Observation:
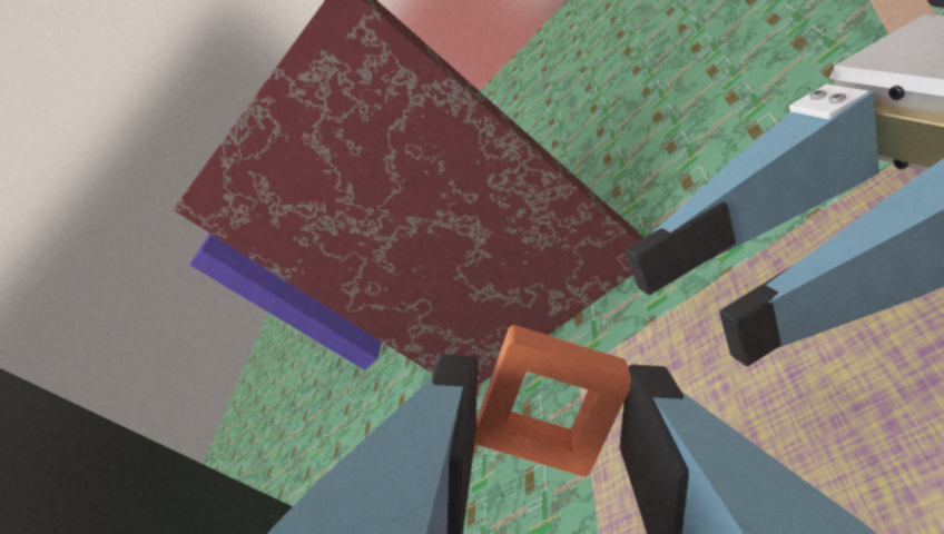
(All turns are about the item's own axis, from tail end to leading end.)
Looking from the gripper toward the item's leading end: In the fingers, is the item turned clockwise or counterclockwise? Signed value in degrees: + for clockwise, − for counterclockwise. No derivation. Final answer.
15

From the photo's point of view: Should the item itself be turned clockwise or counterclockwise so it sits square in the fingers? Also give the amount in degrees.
15° counterclockwise

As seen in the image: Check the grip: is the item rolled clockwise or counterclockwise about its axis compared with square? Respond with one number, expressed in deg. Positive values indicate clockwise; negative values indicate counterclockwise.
15

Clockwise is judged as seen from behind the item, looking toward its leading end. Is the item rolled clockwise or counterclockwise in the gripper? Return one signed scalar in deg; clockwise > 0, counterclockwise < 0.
15
